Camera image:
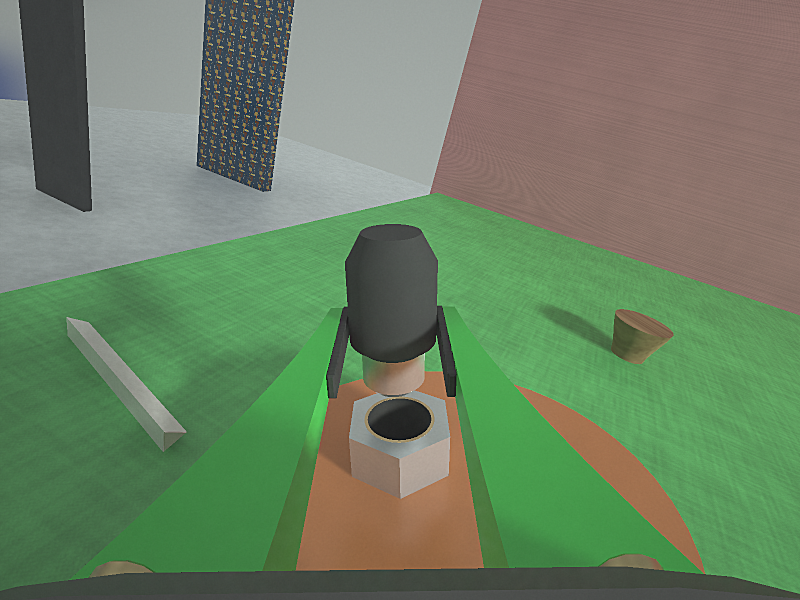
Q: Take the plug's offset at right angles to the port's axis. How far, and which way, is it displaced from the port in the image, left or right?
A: 1 mm left
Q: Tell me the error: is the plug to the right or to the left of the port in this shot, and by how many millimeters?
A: To the left, 1 millimeter
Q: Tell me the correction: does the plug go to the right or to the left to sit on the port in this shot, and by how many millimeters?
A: To the right, 1 millimeter
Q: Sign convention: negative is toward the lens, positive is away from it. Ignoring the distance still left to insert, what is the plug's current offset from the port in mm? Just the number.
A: 3
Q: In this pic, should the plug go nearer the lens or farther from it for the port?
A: Nearer
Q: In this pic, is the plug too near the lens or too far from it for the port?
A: Too far
